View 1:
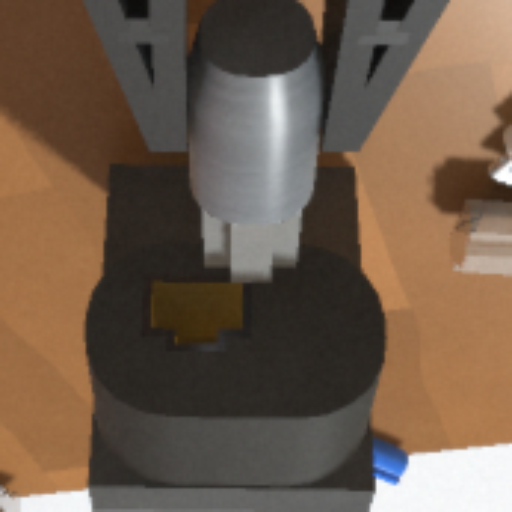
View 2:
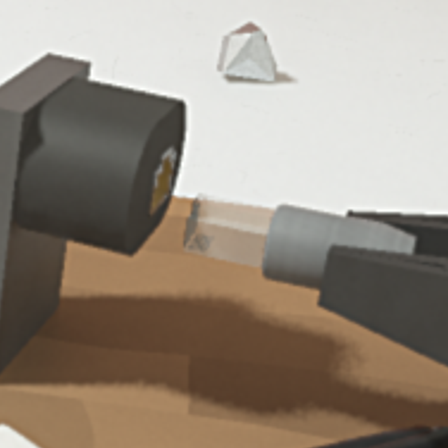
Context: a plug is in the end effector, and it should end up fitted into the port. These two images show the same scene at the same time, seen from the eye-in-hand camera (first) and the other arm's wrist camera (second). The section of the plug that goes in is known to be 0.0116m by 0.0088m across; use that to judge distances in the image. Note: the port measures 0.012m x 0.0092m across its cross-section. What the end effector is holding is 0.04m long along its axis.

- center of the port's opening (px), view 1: (196, 305)
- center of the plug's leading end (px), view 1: (249, 245)
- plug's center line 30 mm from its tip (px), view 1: (254, 96)
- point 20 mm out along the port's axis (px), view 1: (196, 218)
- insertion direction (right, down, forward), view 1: [0.00, 0.53, 0.85]
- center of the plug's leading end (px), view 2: (191, 224)
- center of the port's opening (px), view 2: (162, 183)
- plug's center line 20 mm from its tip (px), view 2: (298, 246)
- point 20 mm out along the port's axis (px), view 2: (264, 207)
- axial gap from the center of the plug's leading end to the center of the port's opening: 8.2 mm
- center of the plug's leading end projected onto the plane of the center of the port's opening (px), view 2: (150, 214)
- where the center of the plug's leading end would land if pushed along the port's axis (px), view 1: (247, 279)

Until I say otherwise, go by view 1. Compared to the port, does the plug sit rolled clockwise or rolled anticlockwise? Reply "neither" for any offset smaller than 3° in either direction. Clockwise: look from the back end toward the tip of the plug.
neither

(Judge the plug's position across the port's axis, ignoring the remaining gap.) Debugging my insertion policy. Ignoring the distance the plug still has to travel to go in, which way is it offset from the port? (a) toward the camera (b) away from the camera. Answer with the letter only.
b

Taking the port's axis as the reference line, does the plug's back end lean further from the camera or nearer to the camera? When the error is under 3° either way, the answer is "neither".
neither

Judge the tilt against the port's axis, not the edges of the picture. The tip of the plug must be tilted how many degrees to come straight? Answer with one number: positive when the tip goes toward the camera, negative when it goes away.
+1.9°

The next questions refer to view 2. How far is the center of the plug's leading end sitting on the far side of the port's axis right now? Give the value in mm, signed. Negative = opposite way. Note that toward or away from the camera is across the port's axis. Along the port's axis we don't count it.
-4.7
